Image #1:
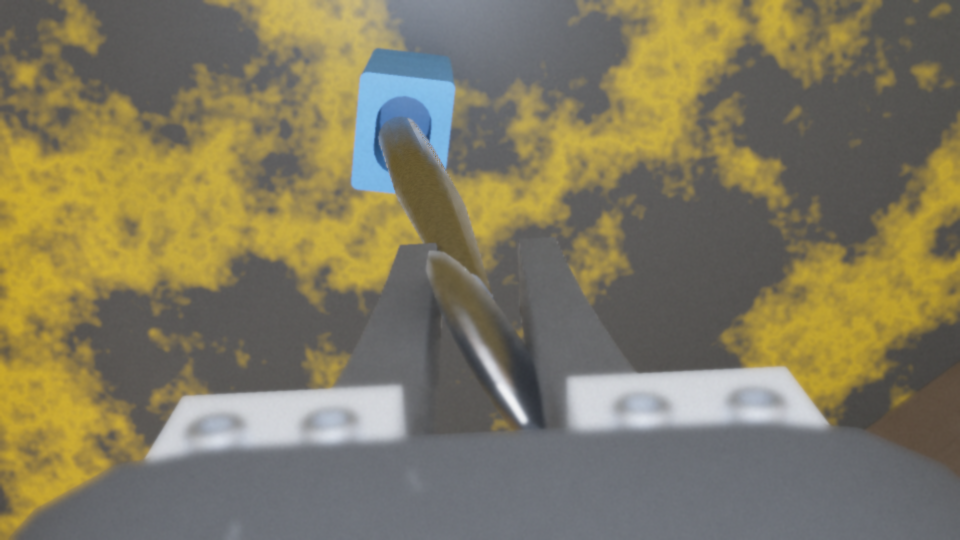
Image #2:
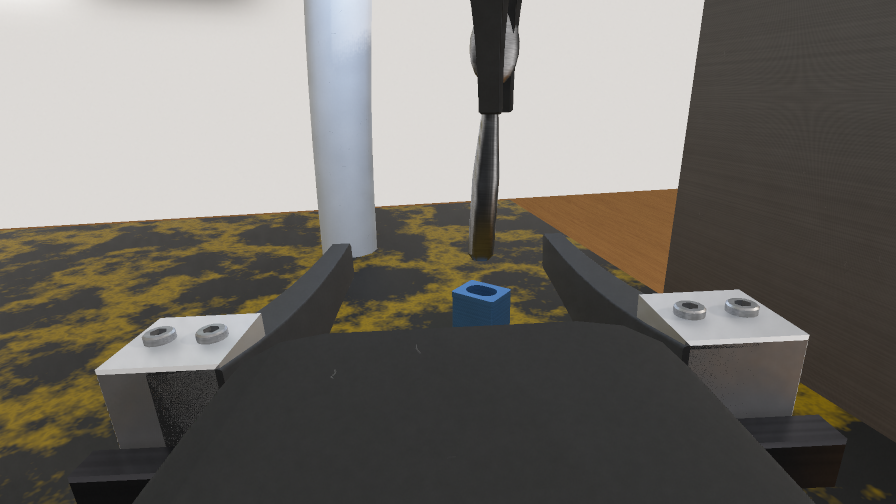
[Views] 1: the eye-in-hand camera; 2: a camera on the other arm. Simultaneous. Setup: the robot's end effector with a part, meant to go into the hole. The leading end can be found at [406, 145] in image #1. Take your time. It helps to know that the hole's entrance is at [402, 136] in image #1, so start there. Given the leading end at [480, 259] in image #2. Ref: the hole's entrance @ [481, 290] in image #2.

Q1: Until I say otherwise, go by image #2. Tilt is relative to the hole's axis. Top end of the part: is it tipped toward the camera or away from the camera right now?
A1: away

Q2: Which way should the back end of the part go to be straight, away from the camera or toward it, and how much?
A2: Toward the camera, 6 degrees.

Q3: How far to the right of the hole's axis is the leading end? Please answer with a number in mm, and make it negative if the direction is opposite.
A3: -0.9

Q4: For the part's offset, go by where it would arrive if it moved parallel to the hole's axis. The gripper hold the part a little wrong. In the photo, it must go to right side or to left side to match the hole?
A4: Right side

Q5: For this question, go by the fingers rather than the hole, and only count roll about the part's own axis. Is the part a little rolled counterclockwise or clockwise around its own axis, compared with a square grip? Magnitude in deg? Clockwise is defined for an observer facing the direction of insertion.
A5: counterclockwise, 32 deg

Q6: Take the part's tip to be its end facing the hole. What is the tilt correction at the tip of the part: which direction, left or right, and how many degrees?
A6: Right, 3°

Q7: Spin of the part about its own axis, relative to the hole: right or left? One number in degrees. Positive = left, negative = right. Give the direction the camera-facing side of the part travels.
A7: -41

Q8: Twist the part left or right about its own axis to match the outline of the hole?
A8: left

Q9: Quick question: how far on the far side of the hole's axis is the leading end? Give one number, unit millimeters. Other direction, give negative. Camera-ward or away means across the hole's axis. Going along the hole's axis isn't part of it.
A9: 2.0

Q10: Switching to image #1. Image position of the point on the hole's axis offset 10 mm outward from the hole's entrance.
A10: [401, 144]

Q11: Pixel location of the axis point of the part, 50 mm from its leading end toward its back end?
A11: [431, 201]

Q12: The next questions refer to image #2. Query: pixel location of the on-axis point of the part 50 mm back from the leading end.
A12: [485, 176]

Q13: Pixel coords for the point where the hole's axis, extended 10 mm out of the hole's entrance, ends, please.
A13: [481, 275]

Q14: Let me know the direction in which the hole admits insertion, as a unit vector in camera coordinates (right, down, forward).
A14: [0.01, 0.95, 0.32]

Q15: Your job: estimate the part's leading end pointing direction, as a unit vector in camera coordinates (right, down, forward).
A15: [-0.05, 0.97, 0.23]

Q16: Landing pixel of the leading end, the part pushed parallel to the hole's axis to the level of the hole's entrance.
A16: [480, 289]

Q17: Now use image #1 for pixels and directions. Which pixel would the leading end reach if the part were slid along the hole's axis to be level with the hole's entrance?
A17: [408, 129]
